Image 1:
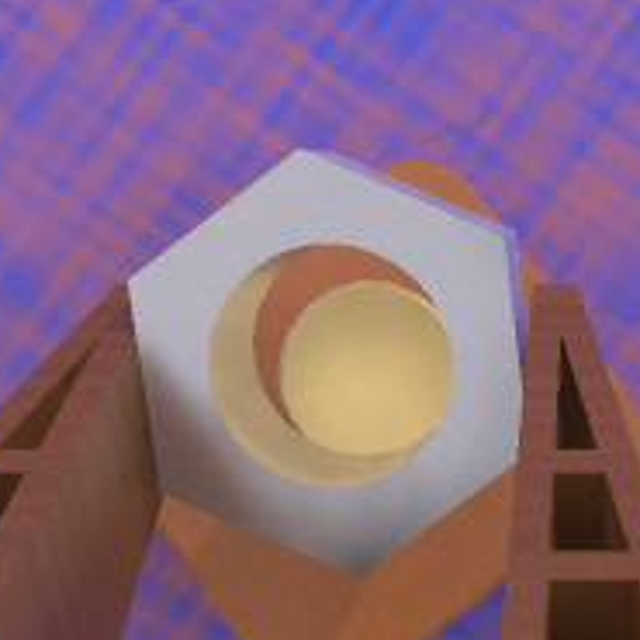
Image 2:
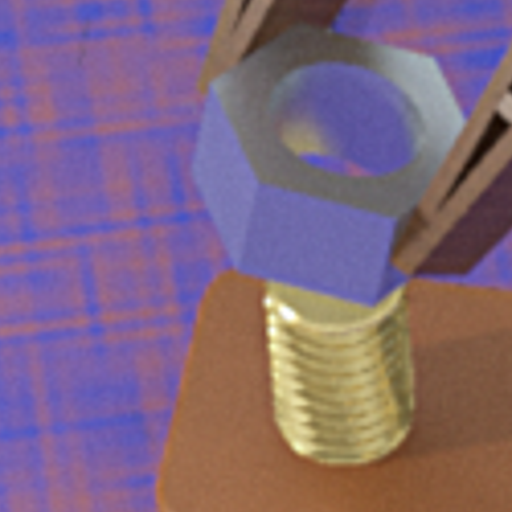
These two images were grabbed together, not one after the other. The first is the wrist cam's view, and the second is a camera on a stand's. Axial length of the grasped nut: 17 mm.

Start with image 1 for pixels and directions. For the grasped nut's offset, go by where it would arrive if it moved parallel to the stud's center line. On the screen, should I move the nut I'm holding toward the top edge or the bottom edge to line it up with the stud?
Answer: bottom
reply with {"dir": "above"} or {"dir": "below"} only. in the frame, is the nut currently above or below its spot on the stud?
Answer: {"dir": "above"}
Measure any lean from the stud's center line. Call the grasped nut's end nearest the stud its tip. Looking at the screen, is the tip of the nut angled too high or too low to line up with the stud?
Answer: Too high
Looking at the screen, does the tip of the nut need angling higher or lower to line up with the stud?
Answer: Lower
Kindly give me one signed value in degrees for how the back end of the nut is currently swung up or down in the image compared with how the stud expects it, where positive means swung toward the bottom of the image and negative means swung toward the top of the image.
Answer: +13°
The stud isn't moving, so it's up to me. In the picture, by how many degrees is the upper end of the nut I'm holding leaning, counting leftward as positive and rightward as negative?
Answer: 5°
